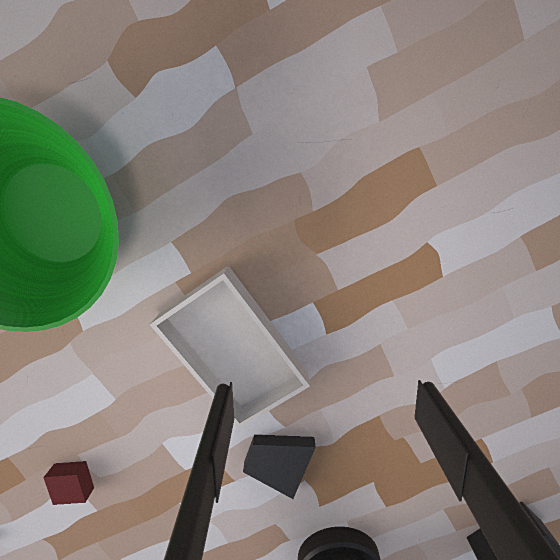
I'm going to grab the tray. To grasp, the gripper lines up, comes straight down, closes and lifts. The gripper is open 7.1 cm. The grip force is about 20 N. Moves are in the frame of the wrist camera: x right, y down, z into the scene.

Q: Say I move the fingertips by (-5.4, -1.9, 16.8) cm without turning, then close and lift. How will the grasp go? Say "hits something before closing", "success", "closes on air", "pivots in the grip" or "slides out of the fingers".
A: success

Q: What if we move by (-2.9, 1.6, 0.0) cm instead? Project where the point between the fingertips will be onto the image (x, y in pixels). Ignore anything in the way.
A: (249, 441)

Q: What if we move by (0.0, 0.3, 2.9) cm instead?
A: (316, 385)

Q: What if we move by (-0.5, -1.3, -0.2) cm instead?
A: (311, 369)

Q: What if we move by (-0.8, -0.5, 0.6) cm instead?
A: (303, 383)
